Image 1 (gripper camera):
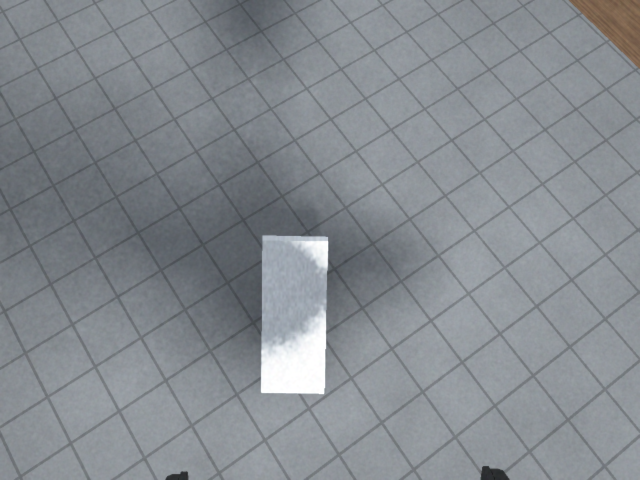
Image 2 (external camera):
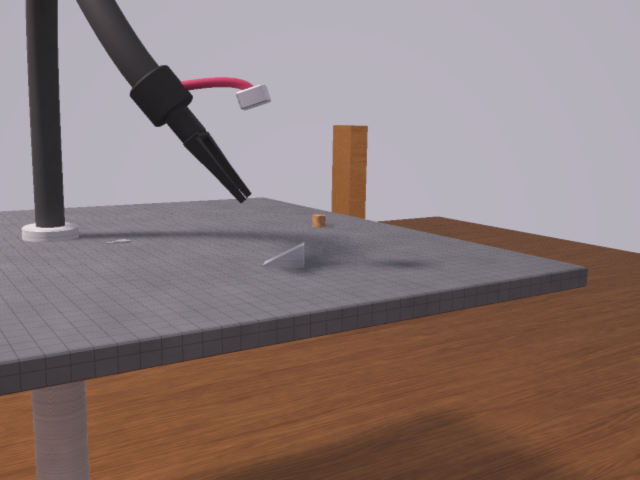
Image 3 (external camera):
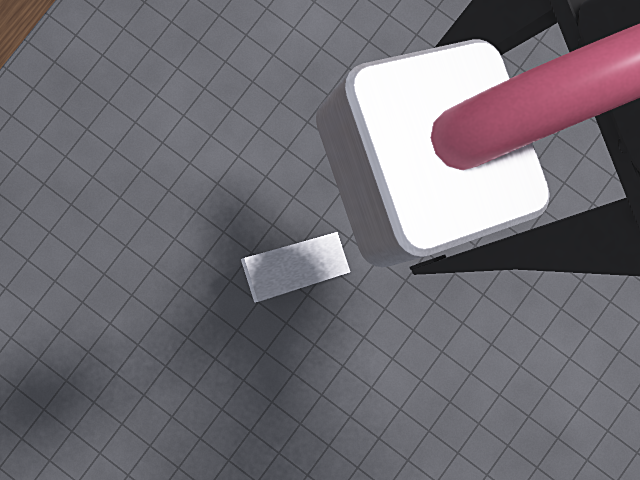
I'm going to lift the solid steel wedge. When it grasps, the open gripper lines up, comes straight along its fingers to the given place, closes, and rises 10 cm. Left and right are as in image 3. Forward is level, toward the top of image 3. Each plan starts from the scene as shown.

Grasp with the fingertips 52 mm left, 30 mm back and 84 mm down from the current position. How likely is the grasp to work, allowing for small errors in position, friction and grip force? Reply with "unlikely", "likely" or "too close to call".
likely

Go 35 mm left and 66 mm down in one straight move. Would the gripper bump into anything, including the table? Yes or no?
No

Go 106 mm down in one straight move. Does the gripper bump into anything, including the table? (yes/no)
yes

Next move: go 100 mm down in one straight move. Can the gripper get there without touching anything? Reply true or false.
false

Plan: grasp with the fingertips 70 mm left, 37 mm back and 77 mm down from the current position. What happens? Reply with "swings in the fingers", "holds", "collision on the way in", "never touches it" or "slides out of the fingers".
holds

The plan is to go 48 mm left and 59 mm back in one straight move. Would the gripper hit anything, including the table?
No.

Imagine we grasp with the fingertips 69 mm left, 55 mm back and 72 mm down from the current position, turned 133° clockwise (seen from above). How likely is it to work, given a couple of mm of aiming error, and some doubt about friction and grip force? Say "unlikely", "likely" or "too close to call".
unlikely

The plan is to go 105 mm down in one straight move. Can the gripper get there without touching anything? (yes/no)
no

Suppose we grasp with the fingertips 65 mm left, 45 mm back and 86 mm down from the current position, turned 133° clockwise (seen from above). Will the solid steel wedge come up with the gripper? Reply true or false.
false

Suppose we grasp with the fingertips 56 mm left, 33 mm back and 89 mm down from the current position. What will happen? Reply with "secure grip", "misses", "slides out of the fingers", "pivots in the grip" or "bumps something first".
secure grip

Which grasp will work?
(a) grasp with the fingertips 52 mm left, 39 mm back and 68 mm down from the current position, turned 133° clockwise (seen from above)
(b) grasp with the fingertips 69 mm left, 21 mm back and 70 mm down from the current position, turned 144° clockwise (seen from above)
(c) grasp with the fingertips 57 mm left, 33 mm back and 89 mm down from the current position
(c)

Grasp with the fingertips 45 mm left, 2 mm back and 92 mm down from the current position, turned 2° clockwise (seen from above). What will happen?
A finger hits the solid steel wedge on the way in.

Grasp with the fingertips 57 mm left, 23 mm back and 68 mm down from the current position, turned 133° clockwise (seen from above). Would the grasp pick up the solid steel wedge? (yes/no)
no

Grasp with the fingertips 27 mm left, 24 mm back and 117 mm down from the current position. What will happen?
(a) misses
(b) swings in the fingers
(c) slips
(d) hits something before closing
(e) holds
d
